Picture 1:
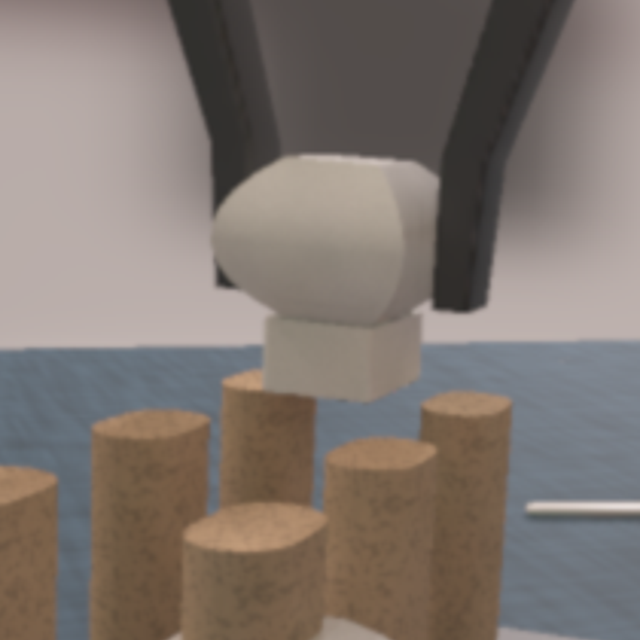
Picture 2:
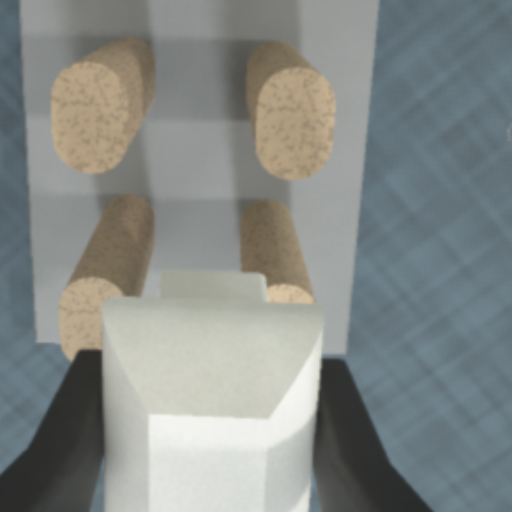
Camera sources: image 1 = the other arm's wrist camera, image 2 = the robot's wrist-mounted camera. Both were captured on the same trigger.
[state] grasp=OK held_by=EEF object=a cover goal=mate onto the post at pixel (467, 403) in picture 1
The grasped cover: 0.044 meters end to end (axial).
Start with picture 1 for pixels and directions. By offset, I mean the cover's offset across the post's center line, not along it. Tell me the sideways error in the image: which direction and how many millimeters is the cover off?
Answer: Left, 24 mm
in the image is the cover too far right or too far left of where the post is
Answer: too far left
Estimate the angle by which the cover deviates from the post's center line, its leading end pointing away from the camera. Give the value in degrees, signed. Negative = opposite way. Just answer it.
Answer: 0
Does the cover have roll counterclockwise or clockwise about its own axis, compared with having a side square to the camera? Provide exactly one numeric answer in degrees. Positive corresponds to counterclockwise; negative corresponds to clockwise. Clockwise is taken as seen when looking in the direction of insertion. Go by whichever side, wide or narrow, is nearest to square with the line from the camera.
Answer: -22
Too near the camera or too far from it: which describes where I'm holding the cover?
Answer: Too far from it.
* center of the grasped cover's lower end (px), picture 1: (343, 384)
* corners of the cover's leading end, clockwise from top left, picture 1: (259, 390), (321, 367), (421, 378), (368, 404)
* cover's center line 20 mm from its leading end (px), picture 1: (348, 283)
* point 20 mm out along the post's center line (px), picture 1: (473, 299)
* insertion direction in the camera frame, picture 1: [-0.07, 0.98, 0.19]
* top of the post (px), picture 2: (94, 325)
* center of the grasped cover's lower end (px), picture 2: (211, 333)
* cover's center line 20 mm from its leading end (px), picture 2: (210, 386)
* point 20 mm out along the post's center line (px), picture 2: (75, 376)
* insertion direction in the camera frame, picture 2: [0.04, -0.28, 0.96]
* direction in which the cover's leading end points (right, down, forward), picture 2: [0.04, -0.28, 0.96]
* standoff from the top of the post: 1 mm
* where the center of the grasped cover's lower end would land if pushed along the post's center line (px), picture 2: (211, 332)
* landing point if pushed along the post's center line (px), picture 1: (343, 387)
